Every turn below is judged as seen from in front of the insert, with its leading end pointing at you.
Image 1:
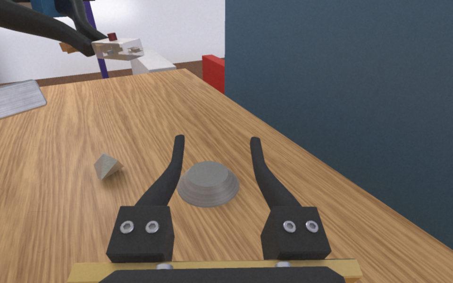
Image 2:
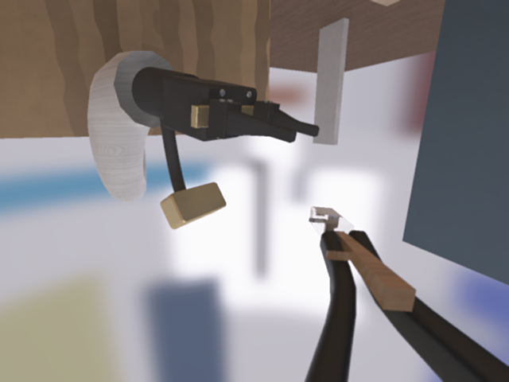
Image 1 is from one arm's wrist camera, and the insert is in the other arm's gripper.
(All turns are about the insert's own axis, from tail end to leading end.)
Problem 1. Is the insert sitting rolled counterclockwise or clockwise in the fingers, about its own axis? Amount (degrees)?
4° counterclockwise
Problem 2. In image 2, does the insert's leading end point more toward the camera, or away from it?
Away
